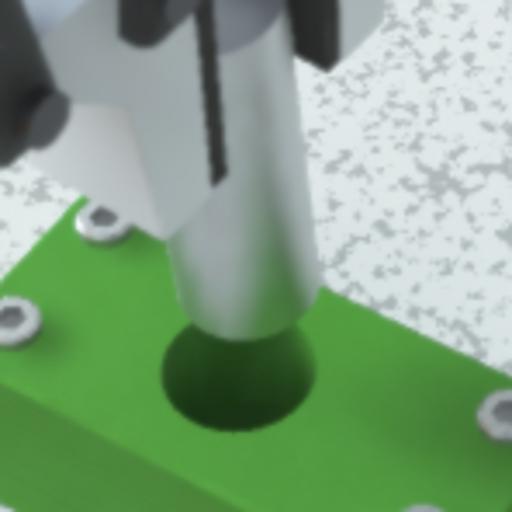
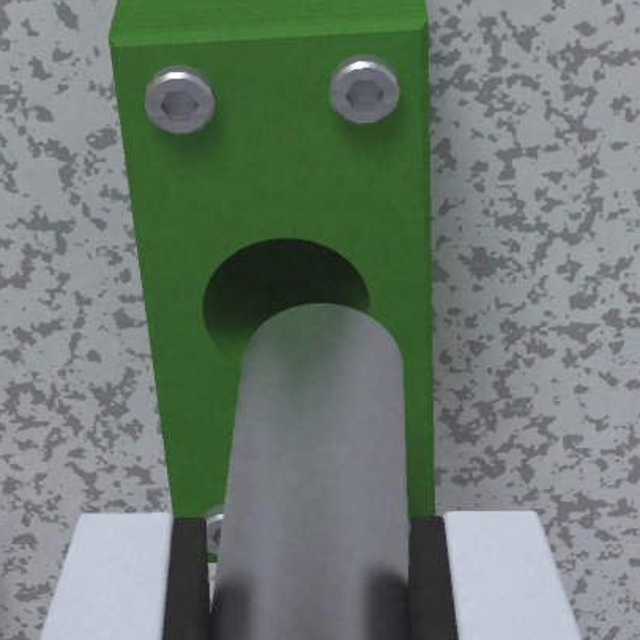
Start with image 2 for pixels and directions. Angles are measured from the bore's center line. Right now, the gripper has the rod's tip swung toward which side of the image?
Right

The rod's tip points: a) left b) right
b

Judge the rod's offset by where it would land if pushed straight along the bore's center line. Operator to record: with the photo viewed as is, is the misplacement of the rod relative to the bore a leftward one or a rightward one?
Rightward

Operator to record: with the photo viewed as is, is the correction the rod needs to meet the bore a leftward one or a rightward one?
Leftward

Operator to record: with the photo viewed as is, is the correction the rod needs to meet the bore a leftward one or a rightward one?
Leftward
